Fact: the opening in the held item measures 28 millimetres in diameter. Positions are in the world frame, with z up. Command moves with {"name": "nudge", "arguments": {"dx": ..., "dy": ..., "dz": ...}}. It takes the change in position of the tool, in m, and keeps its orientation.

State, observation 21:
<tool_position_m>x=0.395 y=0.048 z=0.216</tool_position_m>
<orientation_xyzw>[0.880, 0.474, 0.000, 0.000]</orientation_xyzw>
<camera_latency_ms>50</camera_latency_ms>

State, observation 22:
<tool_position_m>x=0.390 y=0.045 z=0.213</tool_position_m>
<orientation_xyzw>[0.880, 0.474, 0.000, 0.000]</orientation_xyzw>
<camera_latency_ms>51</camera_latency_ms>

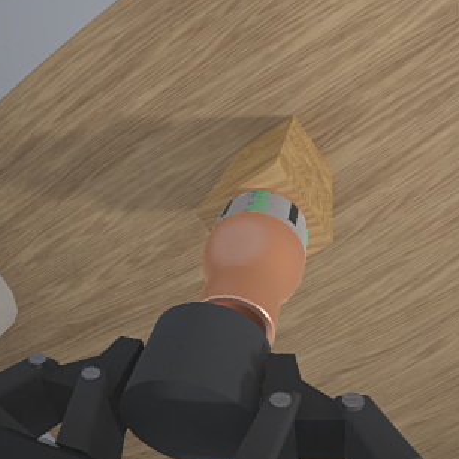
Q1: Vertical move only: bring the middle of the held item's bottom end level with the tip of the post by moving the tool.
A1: {"name": "nudge", "arguments": {"dx": 0.000, "dy": 0.000, "dz": -0.013}}

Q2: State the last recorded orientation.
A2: [0.880, 0.474, 0.000, 0.000]

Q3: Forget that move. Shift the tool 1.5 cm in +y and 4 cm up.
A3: {"name": "nudge", "arguments": {"dx": 0.000, "dy": 0.015, "dz": 0.040}}

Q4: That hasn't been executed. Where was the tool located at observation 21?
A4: x=0.395 y=0.048 z=0.216
